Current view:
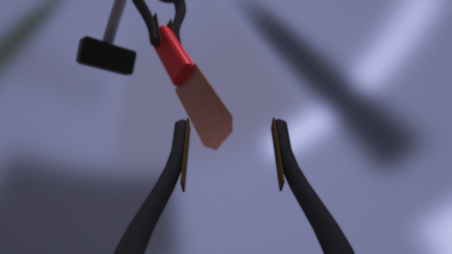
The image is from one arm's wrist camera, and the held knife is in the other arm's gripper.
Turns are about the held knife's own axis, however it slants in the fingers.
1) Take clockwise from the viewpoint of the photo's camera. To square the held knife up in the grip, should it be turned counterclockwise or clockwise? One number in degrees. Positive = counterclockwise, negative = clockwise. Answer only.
10
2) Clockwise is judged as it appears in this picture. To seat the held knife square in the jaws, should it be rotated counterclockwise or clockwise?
Counterclockwise
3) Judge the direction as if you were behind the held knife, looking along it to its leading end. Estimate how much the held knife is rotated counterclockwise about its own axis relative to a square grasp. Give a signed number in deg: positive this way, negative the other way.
10
